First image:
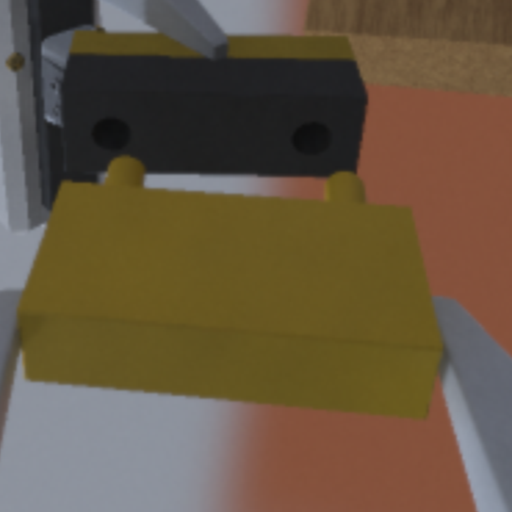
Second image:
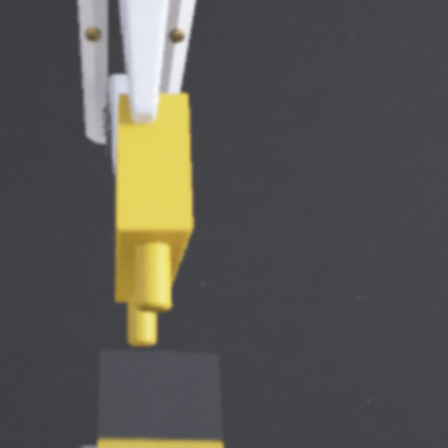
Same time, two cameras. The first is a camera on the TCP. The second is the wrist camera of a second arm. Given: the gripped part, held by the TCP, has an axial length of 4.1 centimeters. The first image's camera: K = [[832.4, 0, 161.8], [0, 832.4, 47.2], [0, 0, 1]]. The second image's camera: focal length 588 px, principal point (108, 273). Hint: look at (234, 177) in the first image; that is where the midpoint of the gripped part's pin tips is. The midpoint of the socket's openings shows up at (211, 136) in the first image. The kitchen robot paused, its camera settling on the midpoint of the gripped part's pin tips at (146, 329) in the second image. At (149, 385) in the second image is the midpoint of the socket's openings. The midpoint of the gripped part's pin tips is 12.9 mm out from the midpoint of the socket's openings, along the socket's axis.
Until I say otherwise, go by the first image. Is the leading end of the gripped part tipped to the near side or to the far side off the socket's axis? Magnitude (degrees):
1° to the far side
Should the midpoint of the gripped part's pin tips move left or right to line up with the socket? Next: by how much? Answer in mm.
3.6 mm left
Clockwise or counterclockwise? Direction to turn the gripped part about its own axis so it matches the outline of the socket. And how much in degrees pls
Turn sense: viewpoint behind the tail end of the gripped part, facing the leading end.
1° clockwise
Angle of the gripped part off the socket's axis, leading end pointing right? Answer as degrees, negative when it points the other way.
5
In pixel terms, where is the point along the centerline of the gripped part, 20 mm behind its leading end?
(229, 256)
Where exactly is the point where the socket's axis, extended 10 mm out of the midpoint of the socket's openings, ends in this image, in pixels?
(213, 169)
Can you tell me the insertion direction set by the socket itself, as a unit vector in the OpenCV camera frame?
[0.02, -0.49, 0.87]
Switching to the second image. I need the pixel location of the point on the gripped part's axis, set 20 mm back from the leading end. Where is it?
(145, 242)
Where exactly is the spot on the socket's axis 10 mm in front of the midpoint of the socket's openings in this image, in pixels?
(149, 337)
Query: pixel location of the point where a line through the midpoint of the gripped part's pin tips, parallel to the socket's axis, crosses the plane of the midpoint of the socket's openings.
(146, 388)
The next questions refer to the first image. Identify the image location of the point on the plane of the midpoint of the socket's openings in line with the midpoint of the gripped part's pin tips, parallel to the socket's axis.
(231, 135)
